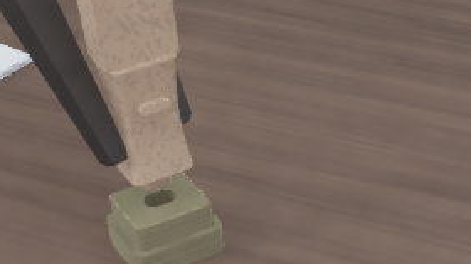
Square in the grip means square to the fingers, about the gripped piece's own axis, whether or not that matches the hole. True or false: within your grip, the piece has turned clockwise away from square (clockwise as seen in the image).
True

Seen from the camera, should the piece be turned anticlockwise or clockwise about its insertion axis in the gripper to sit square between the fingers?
Anticlockwise
